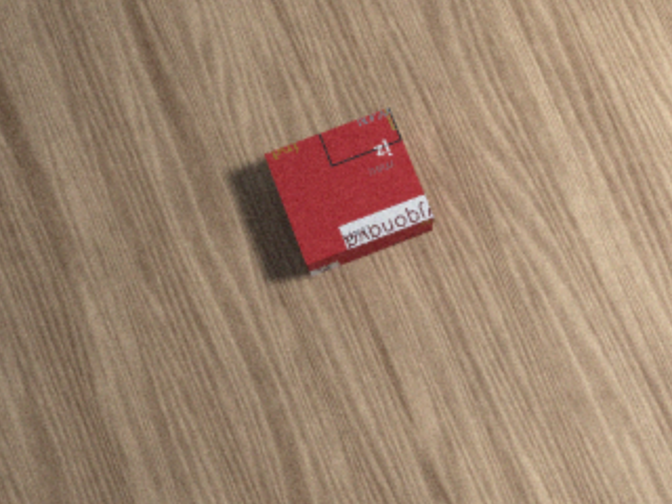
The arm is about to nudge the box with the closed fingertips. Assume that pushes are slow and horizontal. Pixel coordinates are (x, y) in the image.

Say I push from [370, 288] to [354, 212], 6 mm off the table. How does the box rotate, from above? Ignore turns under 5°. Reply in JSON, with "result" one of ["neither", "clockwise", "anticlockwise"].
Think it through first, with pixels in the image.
In the image, it goes mostly up.
The center of mass is at [350, 193]. Projected to the push's height, it's at [351, 197].
The push's line passes through the center of mass.
Pushing up, through the center of mass, slides it with almost no turn.
Answer: {"result": "neither"}
